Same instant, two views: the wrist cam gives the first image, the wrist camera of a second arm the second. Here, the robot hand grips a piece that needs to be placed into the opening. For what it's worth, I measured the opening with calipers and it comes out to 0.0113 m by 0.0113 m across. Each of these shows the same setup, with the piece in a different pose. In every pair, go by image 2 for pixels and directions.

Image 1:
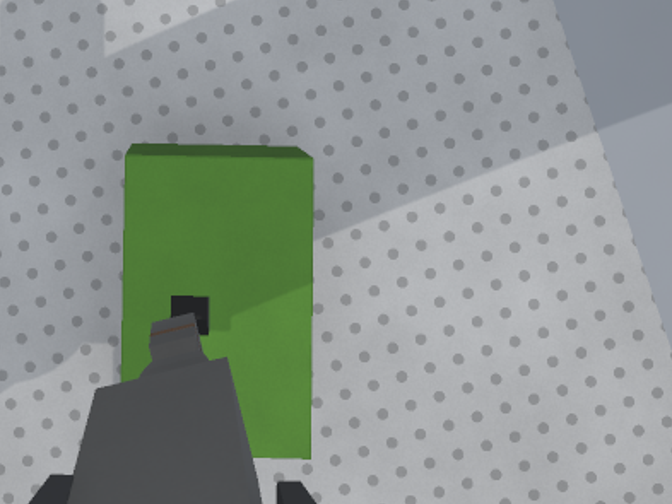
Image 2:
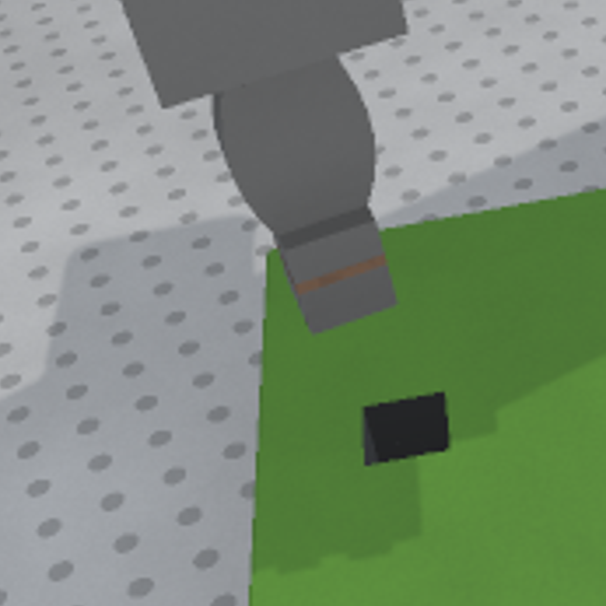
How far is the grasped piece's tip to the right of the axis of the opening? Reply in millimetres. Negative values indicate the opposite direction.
-3
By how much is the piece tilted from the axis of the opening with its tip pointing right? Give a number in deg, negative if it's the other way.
0
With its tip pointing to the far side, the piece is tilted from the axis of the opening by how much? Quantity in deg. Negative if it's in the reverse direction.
0
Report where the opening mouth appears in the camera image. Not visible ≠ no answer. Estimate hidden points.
(405, 427)

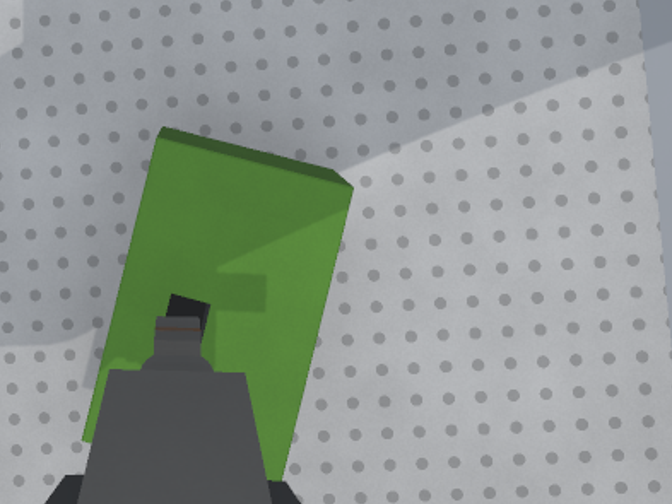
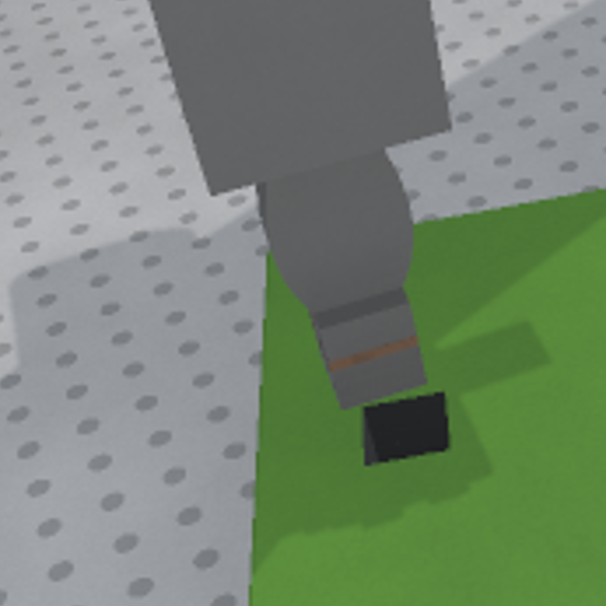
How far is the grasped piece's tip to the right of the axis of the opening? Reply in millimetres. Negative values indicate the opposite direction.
-2
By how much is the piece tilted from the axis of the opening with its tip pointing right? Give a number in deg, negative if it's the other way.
-2
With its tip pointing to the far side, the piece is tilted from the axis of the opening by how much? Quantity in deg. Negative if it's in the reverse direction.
-1
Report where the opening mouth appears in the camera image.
(405, 427)
